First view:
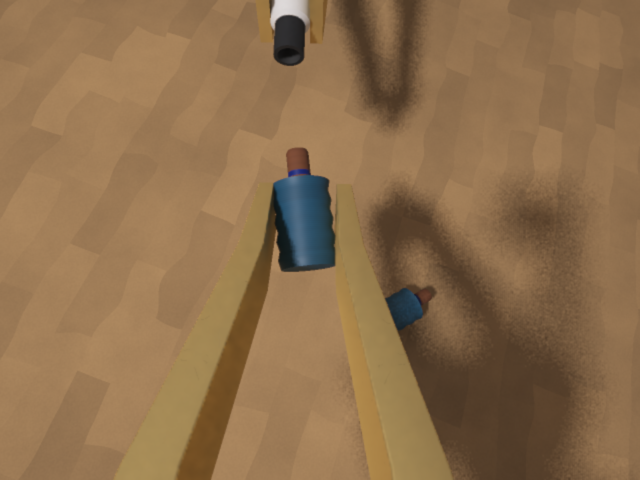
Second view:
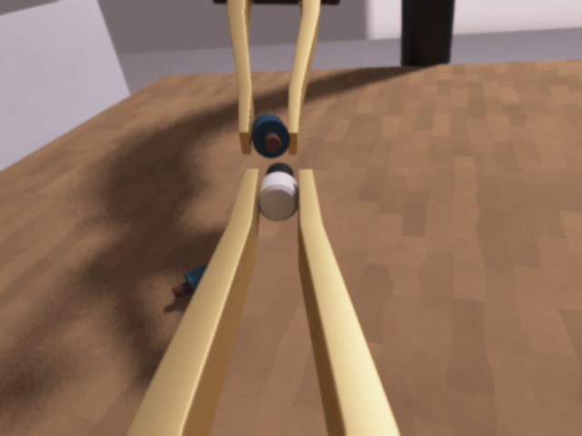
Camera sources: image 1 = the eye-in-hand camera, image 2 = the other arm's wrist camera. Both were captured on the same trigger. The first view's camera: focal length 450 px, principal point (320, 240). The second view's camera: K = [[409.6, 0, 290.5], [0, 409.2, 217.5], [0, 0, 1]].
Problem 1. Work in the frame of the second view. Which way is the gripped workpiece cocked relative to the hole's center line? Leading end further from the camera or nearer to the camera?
Nearer
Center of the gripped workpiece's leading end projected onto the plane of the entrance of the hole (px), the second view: (269, 174)
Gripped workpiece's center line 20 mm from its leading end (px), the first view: (303, 214)
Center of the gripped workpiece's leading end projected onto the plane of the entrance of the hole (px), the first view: (300, 55)
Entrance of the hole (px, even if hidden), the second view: (279, 175)
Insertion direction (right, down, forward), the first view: [0.02, -0.96, 0.28]
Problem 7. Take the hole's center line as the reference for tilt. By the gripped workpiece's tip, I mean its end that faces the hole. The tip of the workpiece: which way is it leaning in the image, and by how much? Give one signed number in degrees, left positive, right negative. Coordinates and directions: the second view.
-6°
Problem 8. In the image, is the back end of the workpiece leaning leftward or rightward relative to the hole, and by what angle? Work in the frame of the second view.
Leftward, 6°
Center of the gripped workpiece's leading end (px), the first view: (297, 151)
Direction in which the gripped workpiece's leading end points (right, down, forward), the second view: [0.12, 0.37, -0.92]
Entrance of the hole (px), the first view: (288, 55)
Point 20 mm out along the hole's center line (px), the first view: (286, 109)
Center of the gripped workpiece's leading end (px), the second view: (273, 144)
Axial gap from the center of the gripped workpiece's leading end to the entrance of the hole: 34.6 mm
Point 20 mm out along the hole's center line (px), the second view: (281, 156)
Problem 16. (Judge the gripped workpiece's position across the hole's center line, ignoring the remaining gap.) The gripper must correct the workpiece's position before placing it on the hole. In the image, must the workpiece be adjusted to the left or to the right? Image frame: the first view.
To the left
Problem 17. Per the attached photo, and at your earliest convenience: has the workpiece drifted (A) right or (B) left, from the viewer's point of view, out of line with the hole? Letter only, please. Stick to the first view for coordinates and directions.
A
